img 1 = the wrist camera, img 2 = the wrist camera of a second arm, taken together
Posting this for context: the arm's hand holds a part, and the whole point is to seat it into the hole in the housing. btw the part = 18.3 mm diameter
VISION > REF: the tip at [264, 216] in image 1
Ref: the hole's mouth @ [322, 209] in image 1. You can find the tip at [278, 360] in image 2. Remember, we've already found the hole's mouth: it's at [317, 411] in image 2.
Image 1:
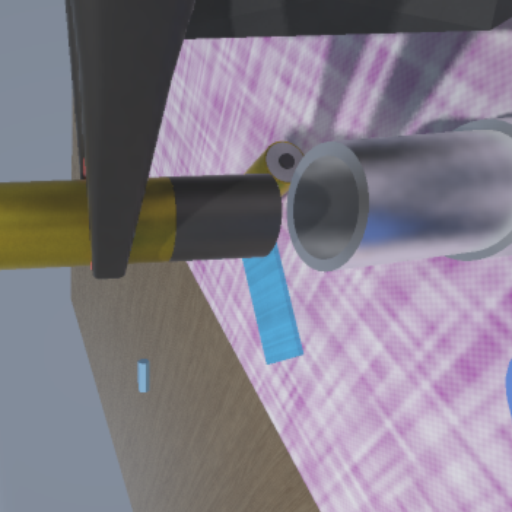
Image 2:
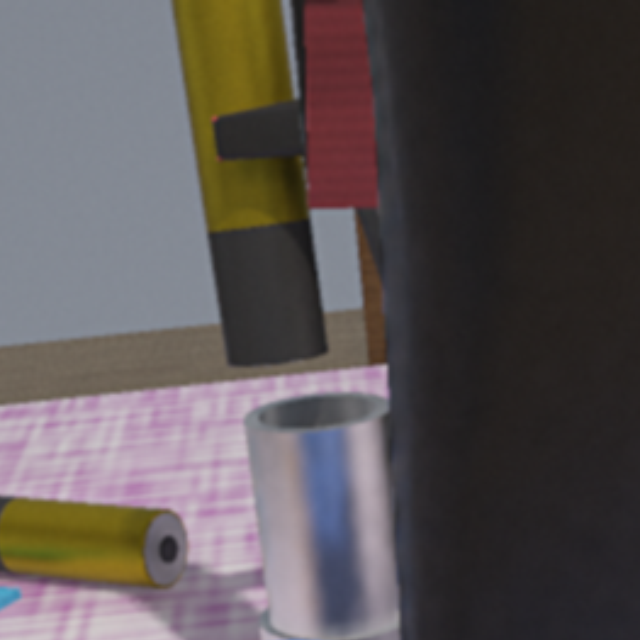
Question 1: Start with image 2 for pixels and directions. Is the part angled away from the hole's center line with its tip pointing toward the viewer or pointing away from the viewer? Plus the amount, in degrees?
8° toward
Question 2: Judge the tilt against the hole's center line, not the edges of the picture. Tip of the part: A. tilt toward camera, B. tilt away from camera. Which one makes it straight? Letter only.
B
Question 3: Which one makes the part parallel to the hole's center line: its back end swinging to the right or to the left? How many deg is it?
1° right
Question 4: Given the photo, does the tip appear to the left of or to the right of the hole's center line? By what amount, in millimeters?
6 mm left
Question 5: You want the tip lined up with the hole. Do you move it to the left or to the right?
right
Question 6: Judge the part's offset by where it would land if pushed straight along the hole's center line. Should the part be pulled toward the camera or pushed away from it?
pulled
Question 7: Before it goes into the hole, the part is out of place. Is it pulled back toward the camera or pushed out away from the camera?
Pushed out
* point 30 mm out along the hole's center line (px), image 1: [189, 223]
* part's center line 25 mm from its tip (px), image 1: [156, 220]
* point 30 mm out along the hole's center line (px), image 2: [297, 233]
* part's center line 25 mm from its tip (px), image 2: [256, 211]
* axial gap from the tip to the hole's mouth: 8 mm
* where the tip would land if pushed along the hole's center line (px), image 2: [283, 404]
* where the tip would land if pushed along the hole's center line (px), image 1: [295, 212]
